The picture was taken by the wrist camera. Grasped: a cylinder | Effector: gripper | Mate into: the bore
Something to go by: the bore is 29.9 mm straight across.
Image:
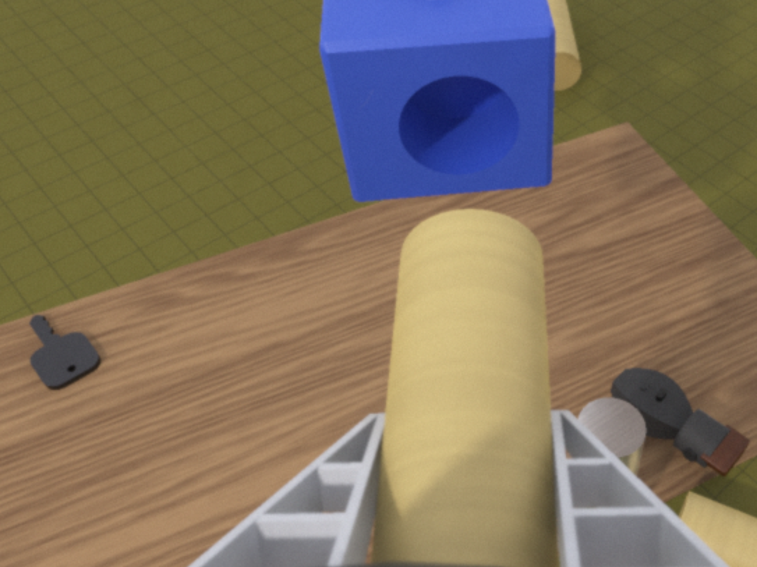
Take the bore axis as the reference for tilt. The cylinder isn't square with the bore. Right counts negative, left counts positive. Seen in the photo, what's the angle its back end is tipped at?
5°
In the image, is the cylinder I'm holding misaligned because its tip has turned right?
Yes
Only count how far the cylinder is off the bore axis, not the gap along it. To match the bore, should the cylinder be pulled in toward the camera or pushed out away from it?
Pushed out
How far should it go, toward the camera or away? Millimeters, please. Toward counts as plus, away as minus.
-6 mm
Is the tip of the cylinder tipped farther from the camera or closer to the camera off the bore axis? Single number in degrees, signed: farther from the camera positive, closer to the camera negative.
-1
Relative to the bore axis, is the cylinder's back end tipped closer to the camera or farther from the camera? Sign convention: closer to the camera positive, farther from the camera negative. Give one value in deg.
-1
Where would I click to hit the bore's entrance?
[459, 128]
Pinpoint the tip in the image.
[472, 260]
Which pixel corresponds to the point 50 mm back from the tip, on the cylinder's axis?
[467, 485]
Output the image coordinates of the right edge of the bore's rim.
[519, 122]
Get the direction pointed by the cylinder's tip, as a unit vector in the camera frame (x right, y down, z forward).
[-0.02, -0.78, 0.63]
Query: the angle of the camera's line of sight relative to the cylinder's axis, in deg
48 degrees
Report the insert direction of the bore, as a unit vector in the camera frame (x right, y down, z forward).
[-0.11, -0.76, 0.64]
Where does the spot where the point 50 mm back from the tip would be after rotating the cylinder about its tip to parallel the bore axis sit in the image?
[495, 481]
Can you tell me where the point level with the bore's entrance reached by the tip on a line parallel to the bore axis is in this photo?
[455, 108]
